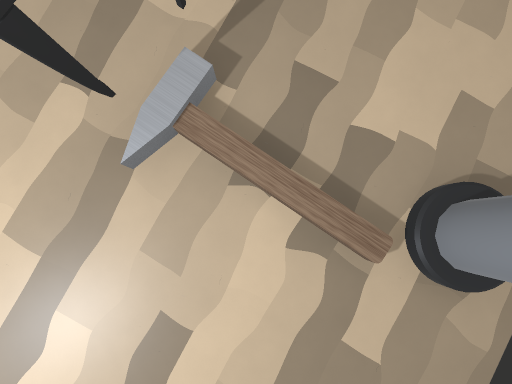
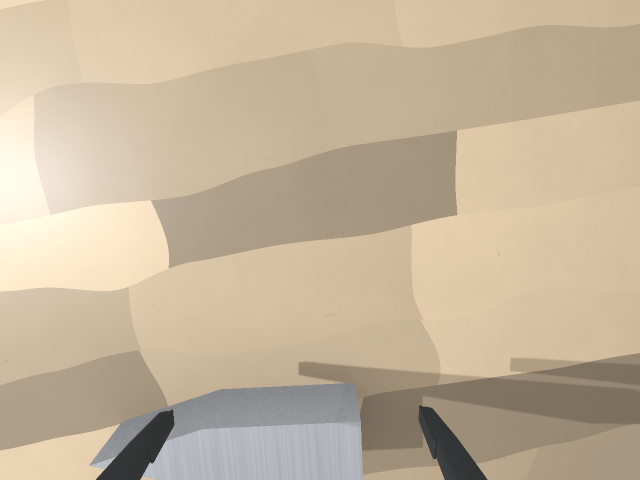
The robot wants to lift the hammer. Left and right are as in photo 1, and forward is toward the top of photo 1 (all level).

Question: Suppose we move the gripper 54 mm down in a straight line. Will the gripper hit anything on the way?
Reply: Yes.
